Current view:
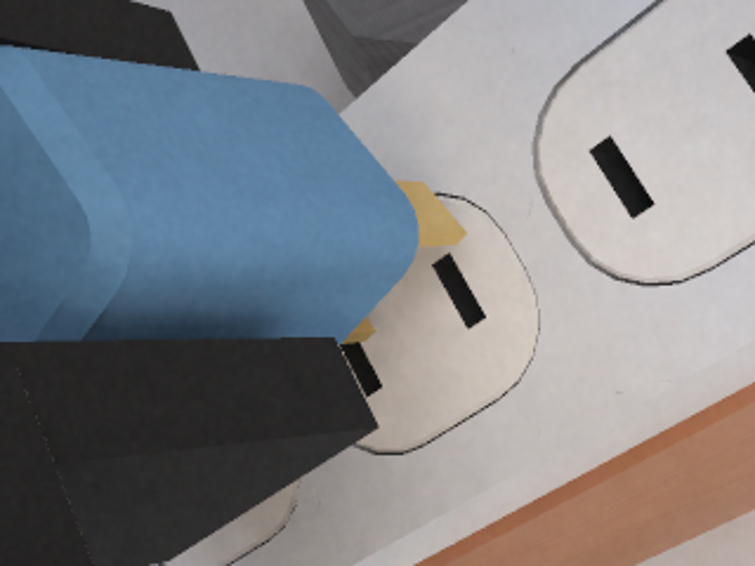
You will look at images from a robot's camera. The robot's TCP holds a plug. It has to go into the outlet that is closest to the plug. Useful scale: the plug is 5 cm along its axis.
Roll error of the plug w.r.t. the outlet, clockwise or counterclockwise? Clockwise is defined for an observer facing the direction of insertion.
counterclockwise

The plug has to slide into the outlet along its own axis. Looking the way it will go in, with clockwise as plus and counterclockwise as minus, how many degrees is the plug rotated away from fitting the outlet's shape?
-10°

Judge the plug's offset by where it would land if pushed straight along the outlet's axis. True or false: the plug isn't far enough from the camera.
True

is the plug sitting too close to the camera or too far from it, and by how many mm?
too close to the camera, 1.6 mm

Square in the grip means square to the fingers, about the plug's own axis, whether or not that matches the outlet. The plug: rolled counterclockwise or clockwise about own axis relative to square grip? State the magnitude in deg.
10° counterclockwise

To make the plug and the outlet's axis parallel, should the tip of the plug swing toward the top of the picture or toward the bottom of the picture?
down

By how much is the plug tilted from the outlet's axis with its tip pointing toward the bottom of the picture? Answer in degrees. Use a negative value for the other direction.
-2
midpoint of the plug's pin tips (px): (396, 263)
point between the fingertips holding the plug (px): (177, 286)
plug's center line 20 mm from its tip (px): (255, 269)
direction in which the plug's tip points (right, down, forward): [0.70, -0.06, 0.72]
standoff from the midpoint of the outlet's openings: 4.3 mm
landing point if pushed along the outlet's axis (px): (421, 263)
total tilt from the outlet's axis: 2°
